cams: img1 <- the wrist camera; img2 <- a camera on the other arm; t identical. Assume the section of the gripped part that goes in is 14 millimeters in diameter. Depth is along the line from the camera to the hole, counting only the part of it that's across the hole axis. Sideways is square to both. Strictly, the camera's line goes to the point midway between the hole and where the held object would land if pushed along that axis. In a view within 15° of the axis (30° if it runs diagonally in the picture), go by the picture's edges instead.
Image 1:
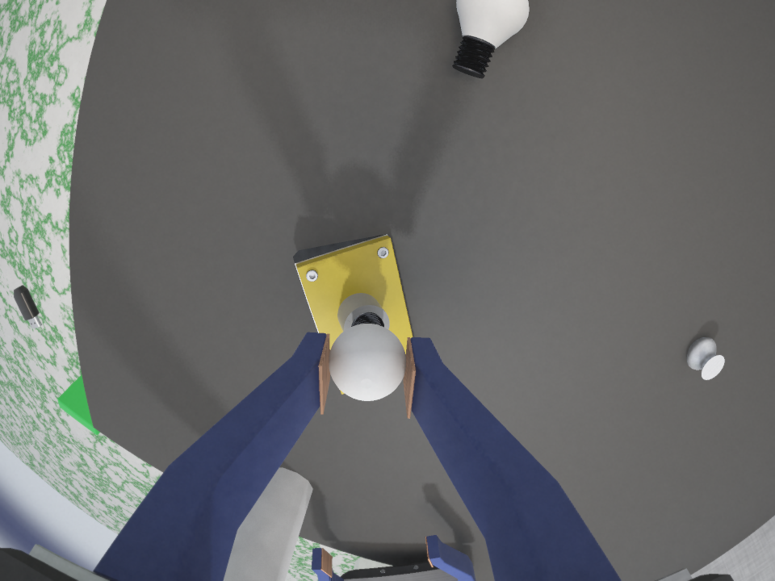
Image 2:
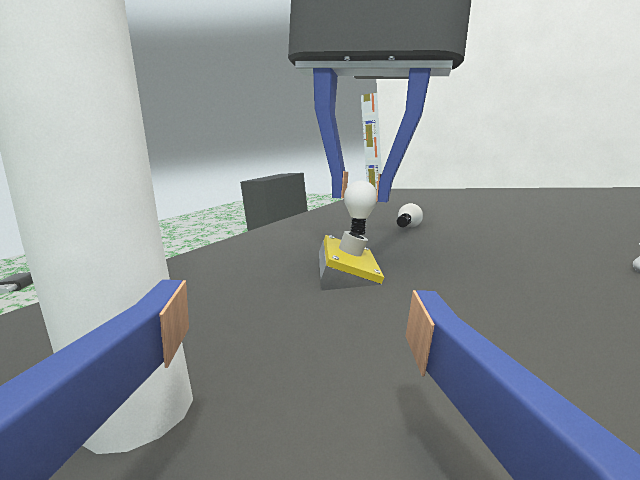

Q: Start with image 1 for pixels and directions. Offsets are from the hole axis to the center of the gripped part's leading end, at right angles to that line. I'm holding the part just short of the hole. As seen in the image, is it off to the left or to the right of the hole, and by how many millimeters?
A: To the right, 1.0 mm
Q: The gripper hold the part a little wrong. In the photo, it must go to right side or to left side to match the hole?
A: Left side
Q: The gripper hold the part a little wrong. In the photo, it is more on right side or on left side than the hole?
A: Right side
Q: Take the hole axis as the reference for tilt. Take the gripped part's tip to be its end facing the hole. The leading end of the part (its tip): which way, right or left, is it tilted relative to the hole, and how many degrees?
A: Right, 13.9°
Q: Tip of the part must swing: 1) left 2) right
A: 1
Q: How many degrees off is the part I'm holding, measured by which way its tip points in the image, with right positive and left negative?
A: 13.9°
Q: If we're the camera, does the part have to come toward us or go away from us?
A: away from us
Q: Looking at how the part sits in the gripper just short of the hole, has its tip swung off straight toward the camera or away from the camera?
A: Its tip has swung 8.3° away from the camera.
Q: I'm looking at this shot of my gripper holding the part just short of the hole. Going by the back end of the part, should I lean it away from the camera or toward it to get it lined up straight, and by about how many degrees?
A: Away from the camera, 8.3°
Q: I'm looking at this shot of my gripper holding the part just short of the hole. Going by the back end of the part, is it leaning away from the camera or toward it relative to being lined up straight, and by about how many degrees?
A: Toward the camera, 8.3°
